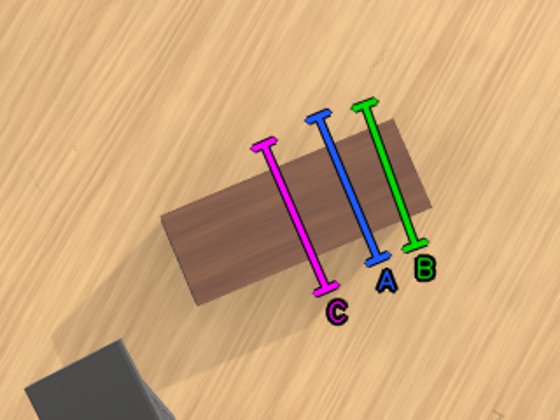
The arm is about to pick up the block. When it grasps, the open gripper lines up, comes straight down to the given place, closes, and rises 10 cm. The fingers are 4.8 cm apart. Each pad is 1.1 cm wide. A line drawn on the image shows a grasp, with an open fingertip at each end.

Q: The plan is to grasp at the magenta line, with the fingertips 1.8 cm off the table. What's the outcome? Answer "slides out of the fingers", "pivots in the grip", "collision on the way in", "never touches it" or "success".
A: success
